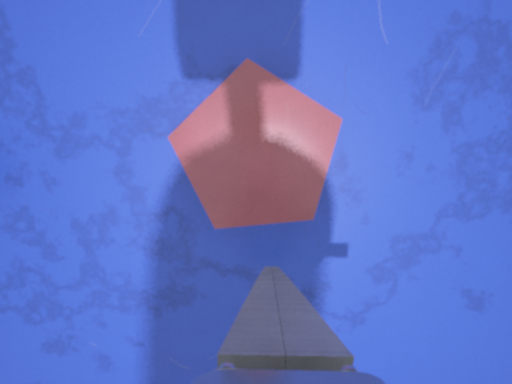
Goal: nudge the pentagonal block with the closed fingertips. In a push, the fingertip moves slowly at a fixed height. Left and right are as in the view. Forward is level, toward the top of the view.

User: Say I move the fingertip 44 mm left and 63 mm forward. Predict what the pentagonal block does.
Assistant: It slides, and turns clockwise by about 40° (seen from above).

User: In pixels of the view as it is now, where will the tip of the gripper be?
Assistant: (187, 163)
